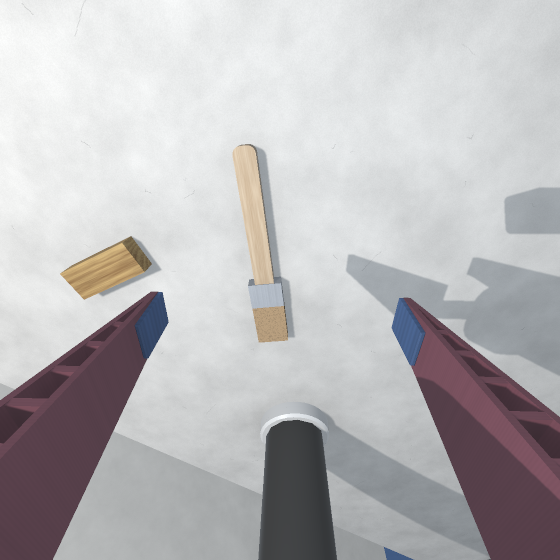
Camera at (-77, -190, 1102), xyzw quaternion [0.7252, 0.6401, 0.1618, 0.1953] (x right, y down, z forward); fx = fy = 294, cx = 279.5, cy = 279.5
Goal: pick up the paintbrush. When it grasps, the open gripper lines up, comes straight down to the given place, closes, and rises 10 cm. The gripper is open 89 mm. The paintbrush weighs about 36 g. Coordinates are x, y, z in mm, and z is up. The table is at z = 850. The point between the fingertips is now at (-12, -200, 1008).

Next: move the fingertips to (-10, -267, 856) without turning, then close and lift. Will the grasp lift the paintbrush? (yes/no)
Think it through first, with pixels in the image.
Open fingertips: (153, 215) and (257, 218)
Their height above the table: 6 mm
Way in: a finger hits the paintbrush at (257, 227).
Answer: no

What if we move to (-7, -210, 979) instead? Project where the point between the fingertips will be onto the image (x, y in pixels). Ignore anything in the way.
(261, 286)

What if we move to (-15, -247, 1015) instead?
(154, 325)

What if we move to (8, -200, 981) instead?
(285, 310)

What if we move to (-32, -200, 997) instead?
(274, 250)

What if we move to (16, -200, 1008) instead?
(288, 361)

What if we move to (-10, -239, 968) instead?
(207, 276)

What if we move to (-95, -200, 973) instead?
(251, 62)

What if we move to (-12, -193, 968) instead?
(295, 262)
